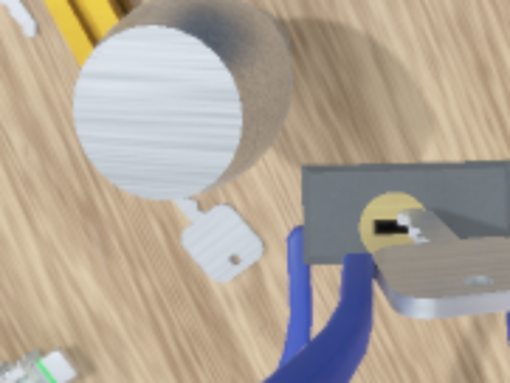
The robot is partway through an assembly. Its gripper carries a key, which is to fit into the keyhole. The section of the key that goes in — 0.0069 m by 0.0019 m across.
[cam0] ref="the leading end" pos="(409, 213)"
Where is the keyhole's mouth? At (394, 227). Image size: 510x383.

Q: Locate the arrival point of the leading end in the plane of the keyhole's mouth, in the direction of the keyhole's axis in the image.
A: (409, 213)
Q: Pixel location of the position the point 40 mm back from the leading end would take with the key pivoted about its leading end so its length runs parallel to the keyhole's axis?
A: (413, 202)
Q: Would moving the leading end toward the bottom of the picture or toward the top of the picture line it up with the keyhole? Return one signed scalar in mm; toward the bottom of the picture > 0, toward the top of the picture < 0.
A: 2.5
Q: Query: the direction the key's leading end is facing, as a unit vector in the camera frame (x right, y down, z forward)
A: [-0.16, -0.08, 0.98]
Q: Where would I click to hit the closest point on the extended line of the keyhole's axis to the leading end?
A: (394, 226)
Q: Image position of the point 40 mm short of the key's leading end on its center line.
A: (473, 285)
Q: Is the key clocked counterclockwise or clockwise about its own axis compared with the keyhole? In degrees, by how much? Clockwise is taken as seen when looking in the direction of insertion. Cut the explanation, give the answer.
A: Counterclockwise, 1.5 degrees
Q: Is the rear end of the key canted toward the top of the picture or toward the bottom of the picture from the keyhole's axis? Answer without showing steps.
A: Down
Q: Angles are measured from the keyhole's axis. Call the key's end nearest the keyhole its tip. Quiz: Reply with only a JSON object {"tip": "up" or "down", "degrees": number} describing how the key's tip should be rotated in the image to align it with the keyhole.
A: {"tip": "down", "degrees": 17.1}
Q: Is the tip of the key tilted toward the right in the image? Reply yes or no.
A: no
